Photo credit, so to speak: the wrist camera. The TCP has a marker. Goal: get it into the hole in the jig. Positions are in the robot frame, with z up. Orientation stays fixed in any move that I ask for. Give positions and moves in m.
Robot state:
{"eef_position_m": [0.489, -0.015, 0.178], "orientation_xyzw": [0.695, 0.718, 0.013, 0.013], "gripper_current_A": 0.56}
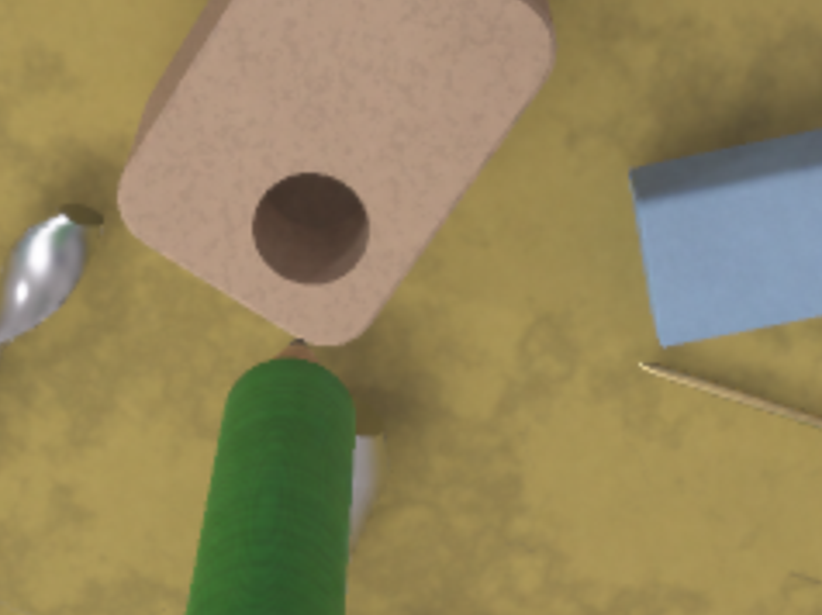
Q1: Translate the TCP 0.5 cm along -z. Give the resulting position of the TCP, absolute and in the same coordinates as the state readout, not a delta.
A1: [0.489, -0.015, 0.173]
